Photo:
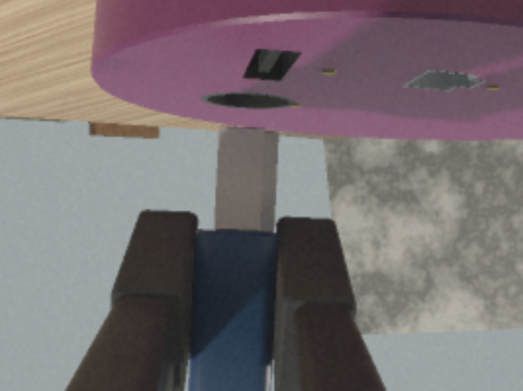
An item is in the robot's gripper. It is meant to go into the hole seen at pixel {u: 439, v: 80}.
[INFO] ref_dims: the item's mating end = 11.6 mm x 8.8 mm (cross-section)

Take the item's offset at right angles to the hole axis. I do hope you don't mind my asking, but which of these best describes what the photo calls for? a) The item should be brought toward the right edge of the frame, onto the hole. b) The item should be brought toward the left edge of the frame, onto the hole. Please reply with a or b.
a
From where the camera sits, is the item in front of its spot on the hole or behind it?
behind
